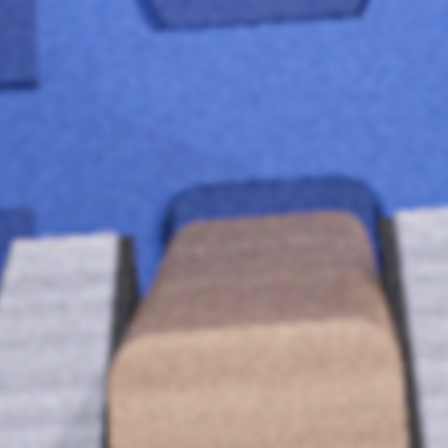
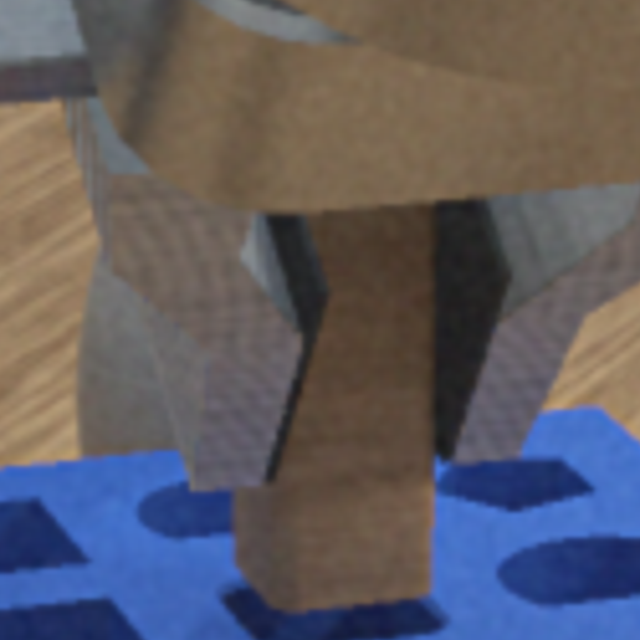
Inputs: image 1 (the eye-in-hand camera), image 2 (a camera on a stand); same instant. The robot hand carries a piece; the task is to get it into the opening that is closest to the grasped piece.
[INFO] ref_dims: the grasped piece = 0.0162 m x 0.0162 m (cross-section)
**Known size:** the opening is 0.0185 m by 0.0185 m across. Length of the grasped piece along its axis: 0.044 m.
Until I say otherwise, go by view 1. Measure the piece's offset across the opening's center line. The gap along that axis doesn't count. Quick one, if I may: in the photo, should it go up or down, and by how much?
Up, 0.8 mm
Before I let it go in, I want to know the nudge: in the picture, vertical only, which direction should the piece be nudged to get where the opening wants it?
Up
